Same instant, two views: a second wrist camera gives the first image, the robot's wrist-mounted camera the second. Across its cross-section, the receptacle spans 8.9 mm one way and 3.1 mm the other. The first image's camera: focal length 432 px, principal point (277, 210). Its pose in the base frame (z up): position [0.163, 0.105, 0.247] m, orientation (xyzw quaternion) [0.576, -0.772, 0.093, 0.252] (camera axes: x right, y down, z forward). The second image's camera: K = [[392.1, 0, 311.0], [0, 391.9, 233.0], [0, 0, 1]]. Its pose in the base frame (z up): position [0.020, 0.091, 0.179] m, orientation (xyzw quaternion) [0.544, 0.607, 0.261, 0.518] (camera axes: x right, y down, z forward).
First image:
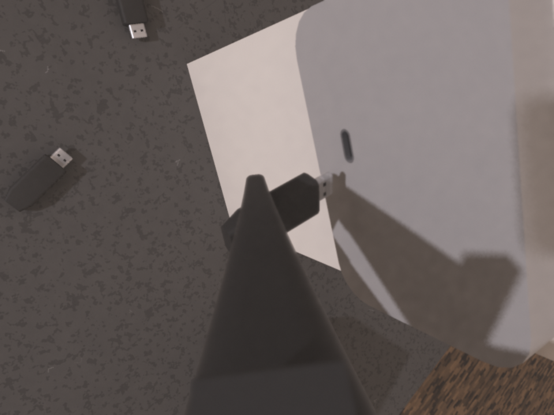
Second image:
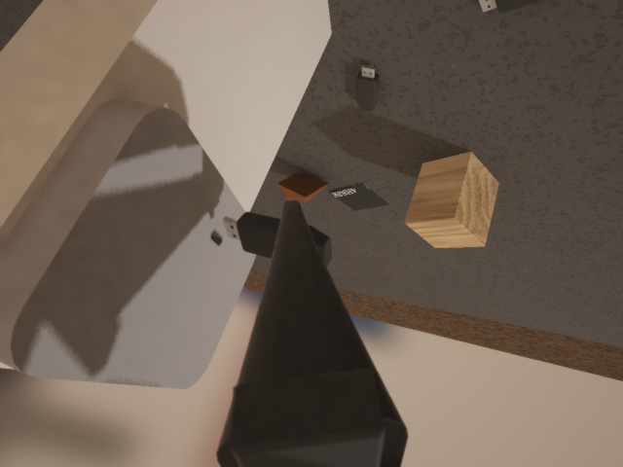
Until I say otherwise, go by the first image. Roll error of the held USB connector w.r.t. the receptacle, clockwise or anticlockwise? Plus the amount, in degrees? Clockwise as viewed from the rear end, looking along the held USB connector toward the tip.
26° clockwise
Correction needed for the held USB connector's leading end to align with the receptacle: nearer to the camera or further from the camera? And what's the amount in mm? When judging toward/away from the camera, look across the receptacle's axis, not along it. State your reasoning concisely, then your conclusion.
The first image: tip at (330, 182), receptacle at (347, 146)
The second image: tip at (227, 226), receptacle at (216, 238)
Let g be the gap along the axis, d the offset away from the first image's camera, and s the offset downward in the first image
s ≈ 8.1 mm
In the first image it looks 7.9 mm out along the axis: 0.8 g + 0.6 d - 0.02 s = 7.9
In the second image it looks -4.5 mm across the axis (down is positive): -1.0 d + 0.01 s = -4.5
Solving: g = 6.6 mm, d = 4.6 mm
Answer: 4.6 mm nearer
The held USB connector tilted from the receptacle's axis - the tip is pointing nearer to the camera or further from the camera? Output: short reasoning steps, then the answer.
If it were straight, the held USB connector would be seen about 57° from end-on
It's seen about 59° from end-on
Its rear end leans 59 - 57 = 2° further from the camera, so its tip points nearer to the camera
Answer: Nearer
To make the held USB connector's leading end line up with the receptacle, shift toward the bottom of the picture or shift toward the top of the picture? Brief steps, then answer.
Tip at (330, 182), receptacle at (347, 146)
Gap along the axis ≈ 6.7 mm
Pushed straight in, it lands at (347, 175)
Its miss has a component of 27.6 px toward the bottom of the picture
Scale that way ≈ 3.39 px/mm
Offset = 27.6 / 3.39 = 8.1 mm
Answer: Up
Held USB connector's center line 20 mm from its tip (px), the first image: (276, 213)
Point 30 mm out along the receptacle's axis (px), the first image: (258, 177)
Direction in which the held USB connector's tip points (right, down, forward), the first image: [0.80, -0.46, 0.39]
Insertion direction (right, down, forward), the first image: [0.84, -0.34, 0.43]
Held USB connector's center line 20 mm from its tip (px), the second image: (280, 240)
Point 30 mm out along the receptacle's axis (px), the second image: (295, 262)
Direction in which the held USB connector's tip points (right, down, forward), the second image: [-0.90, -0.21, 0.39]
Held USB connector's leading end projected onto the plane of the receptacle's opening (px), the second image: (209, 221)
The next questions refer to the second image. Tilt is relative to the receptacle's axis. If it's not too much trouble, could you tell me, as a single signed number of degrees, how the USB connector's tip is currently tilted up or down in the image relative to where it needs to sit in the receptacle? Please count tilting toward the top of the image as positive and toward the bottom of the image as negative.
-2°
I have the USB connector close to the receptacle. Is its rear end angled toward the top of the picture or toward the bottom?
Top
